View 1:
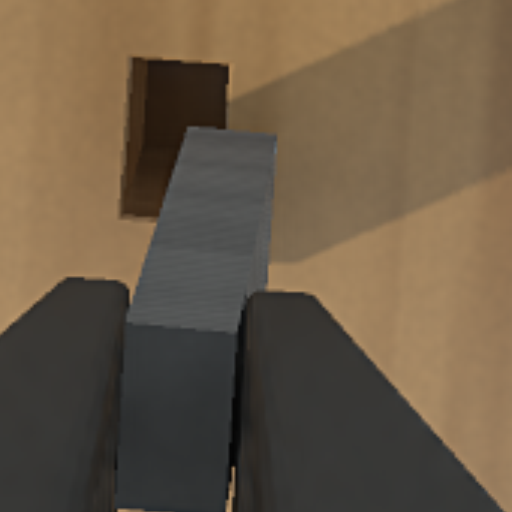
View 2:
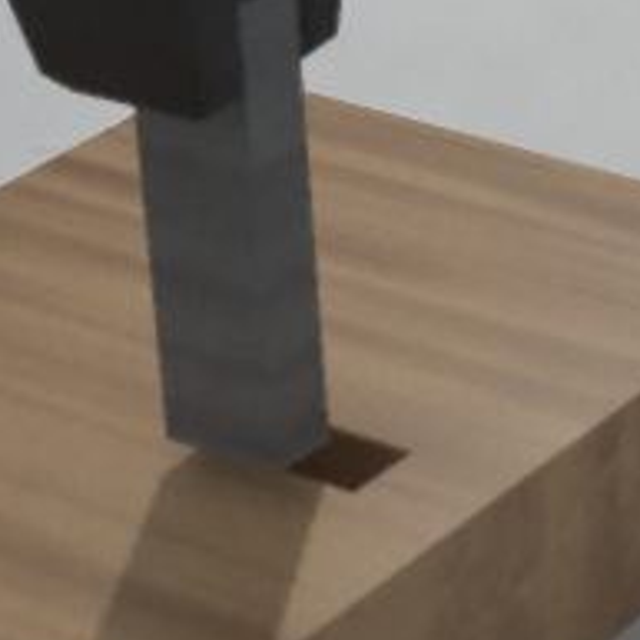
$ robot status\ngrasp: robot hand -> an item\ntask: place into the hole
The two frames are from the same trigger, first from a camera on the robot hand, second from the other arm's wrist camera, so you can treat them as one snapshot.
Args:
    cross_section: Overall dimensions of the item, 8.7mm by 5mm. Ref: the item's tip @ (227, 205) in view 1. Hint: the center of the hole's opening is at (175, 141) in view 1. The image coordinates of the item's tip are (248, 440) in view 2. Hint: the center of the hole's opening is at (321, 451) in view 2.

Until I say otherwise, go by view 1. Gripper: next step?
Tilt the item's tail end 2° toward the viewer, pivoting on its leading end. Shift the item 4 mm to the left and 3 mm toward the viewer. Then slide it straight in.

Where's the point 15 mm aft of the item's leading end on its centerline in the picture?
(203, 305)

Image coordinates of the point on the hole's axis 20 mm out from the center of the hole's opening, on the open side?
(148, 255)

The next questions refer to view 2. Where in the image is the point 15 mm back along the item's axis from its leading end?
(227, 209)

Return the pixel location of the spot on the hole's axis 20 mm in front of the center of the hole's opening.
(299, 149)

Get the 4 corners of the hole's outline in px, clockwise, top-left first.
(234, 450), (291, 413), (408, 452), (352, 491)

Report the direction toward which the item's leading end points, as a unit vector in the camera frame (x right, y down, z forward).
[0.05, 0.88, 0.47]

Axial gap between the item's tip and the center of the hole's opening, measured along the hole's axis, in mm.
1 mm

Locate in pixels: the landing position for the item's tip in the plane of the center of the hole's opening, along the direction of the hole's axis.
(249, 460)

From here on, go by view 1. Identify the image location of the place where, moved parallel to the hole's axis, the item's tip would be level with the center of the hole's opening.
(229, 197)

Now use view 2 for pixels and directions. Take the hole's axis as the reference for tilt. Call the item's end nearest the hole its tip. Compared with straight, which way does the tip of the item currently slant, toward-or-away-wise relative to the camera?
Toward the camera
